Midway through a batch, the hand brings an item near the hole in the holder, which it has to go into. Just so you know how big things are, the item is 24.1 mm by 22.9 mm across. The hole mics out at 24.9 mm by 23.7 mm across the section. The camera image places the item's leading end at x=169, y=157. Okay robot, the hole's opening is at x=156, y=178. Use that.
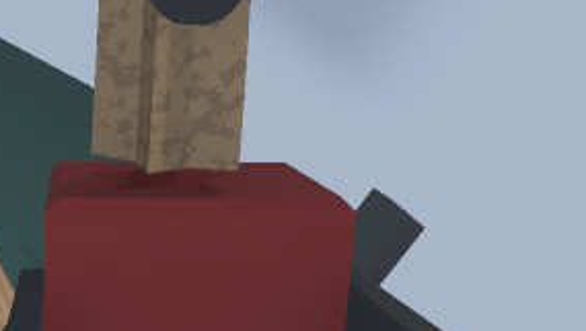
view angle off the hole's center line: 79°

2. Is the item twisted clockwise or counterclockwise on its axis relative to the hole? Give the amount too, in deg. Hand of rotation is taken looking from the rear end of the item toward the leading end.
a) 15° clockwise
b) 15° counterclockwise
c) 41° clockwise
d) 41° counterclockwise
b
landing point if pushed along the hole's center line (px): x=168, y=178
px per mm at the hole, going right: 6.2
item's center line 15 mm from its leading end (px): x=175, y=65

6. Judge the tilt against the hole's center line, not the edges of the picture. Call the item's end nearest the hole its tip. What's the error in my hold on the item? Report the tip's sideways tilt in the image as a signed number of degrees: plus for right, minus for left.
-2°

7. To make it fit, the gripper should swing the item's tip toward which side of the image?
Right

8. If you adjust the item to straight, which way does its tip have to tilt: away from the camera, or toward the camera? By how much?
Toward the camera, 3 degrees

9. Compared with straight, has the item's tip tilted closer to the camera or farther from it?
Farther from the camera.
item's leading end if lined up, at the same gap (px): x=156, y=157
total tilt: 4°
